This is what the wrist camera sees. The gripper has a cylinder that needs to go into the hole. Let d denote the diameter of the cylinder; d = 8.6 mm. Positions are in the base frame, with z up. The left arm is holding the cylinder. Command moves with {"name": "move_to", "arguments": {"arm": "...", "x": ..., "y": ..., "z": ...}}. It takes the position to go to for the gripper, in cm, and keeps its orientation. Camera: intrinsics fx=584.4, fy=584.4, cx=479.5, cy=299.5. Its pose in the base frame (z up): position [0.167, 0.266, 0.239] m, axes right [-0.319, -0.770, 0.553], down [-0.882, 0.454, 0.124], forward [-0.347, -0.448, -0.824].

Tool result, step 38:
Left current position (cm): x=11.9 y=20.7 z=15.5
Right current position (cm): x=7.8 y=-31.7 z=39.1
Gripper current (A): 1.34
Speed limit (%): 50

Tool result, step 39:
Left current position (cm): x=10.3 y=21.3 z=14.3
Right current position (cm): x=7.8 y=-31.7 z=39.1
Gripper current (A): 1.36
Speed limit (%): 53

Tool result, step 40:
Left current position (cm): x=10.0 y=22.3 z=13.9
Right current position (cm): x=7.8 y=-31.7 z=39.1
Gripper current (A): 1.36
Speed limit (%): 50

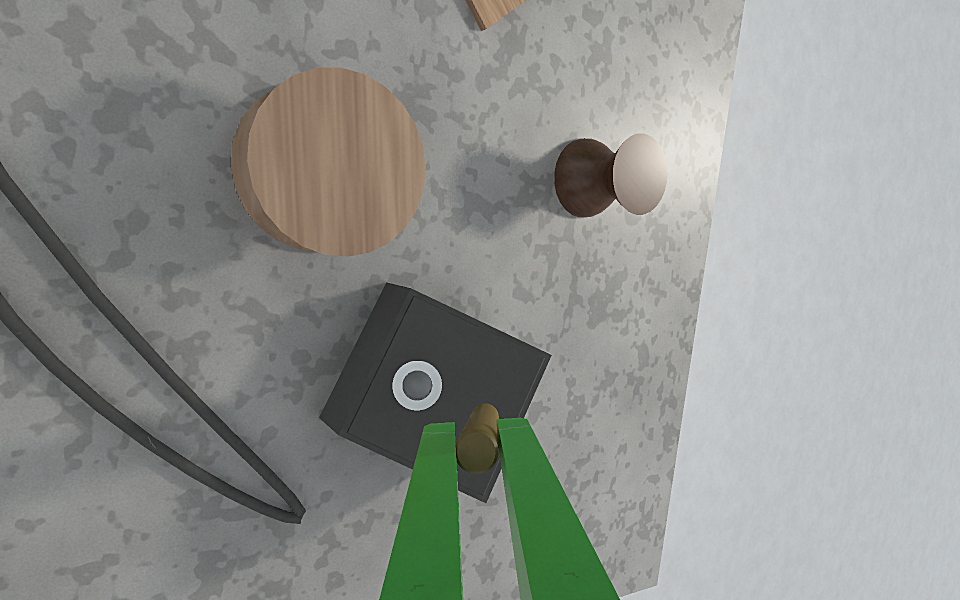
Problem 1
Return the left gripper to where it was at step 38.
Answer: {"name": "move_to", "arguments": {"arm": "left", "x": 11.9, "y": 20.7, "z": 15.5}}
